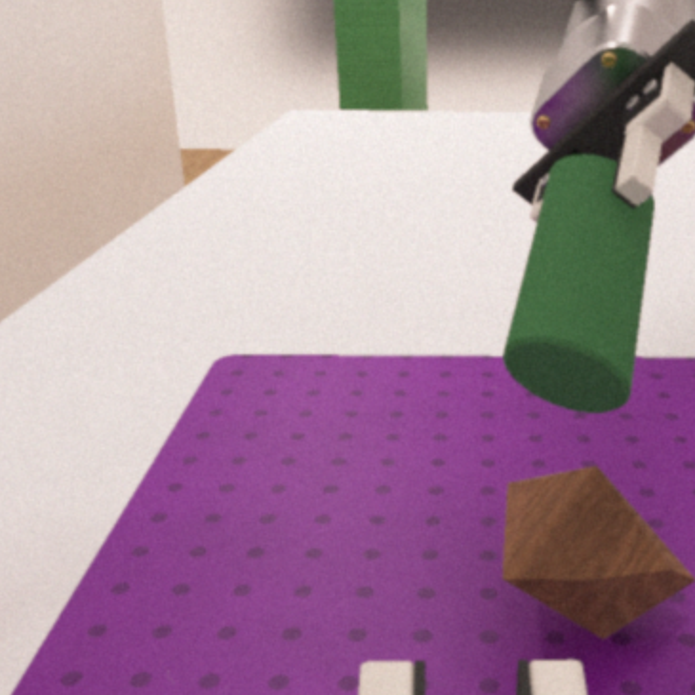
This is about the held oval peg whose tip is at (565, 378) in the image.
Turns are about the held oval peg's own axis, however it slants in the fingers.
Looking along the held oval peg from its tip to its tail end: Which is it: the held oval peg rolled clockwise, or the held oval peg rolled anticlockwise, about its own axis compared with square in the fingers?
Anticlockwise
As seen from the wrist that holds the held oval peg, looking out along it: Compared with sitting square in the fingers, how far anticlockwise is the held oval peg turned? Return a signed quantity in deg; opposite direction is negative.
-11.1
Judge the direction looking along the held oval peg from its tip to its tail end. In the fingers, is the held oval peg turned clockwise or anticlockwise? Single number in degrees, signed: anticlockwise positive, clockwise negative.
11.1
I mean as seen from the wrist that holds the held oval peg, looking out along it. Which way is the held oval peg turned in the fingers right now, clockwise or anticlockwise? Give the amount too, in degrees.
Clockwise, 11.1°
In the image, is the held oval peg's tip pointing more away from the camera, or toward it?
Toward
